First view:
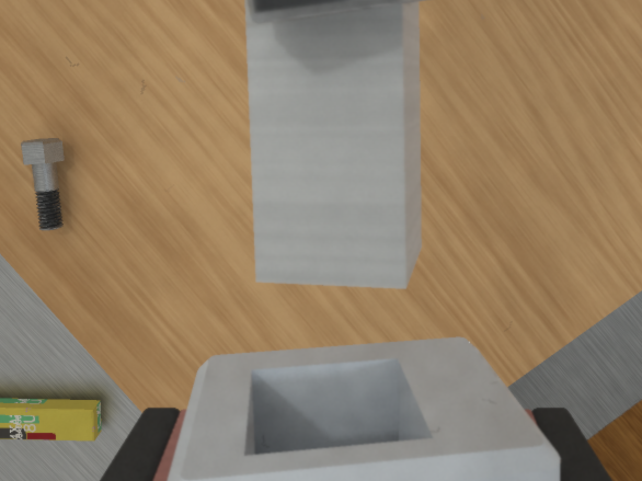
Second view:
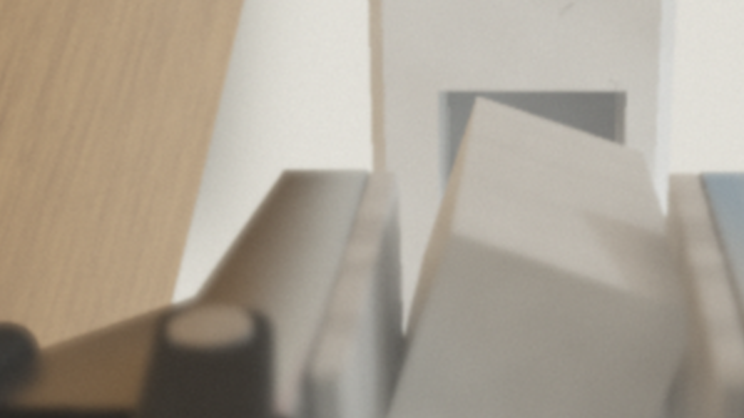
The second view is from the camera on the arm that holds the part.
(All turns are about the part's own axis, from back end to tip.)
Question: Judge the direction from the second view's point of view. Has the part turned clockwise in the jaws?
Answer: Yes
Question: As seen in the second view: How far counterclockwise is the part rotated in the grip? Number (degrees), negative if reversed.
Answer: -19
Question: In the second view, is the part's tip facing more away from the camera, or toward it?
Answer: Away
